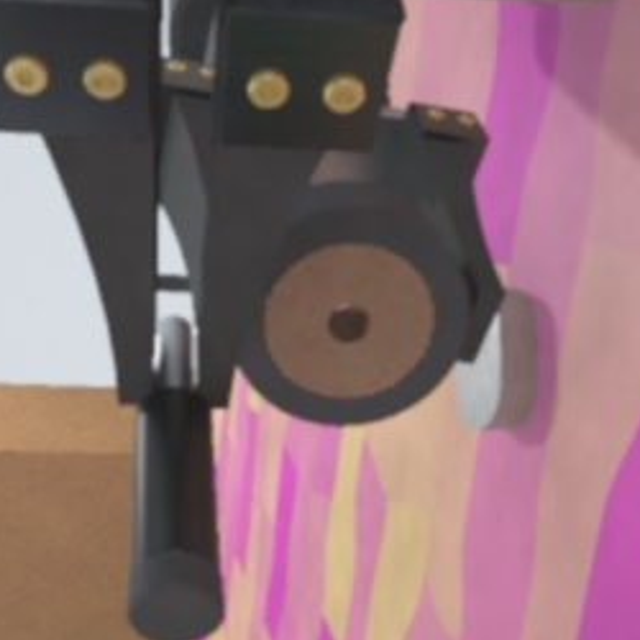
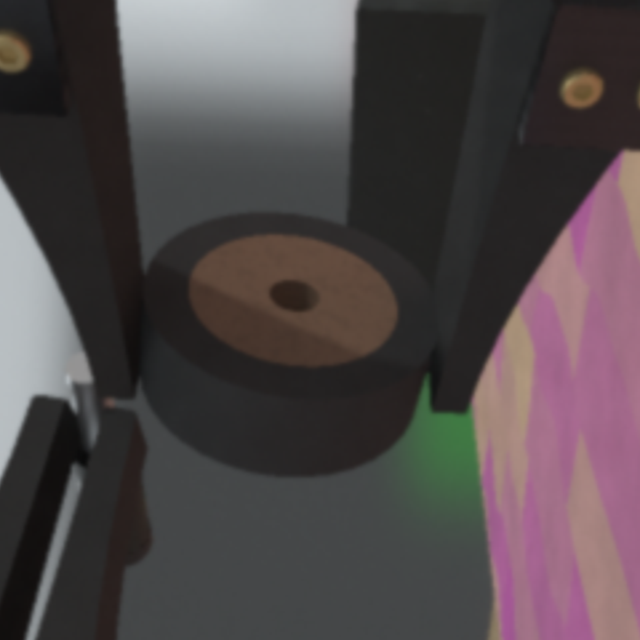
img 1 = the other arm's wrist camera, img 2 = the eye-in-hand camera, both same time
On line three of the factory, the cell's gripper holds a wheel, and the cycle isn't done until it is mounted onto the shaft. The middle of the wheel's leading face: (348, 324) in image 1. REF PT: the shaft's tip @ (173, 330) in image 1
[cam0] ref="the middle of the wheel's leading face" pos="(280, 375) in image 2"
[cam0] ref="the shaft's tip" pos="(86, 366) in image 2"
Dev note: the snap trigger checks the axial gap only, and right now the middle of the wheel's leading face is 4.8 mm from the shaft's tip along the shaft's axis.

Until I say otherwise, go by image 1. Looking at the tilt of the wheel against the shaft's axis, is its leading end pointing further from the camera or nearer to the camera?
Nearer
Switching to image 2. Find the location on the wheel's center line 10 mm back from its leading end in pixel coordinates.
(288, 330)
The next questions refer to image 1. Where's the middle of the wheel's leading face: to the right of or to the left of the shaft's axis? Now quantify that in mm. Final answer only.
33.0 mm right
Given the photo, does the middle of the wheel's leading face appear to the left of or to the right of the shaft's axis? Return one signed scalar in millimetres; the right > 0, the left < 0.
33.0
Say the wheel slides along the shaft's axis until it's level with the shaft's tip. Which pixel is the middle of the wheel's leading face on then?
(352, 338)
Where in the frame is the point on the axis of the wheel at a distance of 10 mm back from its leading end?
(343, 303)
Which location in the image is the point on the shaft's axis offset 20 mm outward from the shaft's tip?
(172, 272)
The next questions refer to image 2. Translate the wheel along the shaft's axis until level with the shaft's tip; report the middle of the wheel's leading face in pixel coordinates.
(280, 392)
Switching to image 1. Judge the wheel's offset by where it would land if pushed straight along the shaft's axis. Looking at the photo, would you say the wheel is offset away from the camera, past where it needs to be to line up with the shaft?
Yes
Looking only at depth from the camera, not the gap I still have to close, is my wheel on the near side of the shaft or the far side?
It's on the far side.
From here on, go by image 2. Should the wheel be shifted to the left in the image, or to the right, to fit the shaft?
It should be shifted to the left.
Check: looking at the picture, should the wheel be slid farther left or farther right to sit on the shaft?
Farther left
